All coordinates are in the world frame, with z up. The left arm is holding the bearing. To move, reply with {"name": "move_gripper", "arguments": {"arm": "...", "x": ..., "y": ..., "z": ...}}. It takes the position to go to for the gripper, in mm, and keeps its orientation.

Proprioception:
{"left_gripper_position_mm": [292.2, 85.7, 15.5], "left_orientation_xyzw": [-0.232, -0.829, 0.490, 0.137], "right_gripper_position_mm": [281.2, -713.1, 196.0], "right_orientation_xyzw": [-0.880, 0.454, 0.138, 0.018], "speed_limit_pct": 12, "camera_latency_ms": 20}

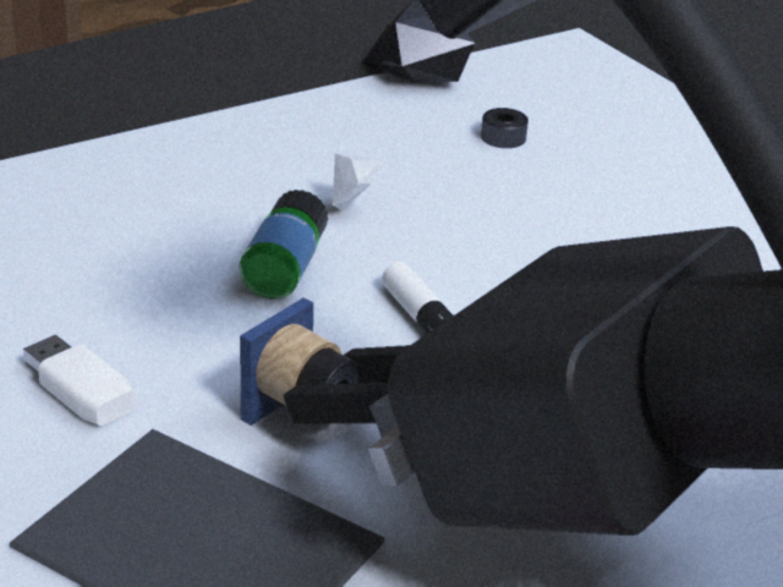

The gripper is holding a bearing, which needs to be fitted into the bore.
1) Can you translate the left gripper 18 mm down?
{"name": "move_gripper", "arguments": {"arm": "left", "x": 292.2, "y": 85.7, "z": -2.5}}
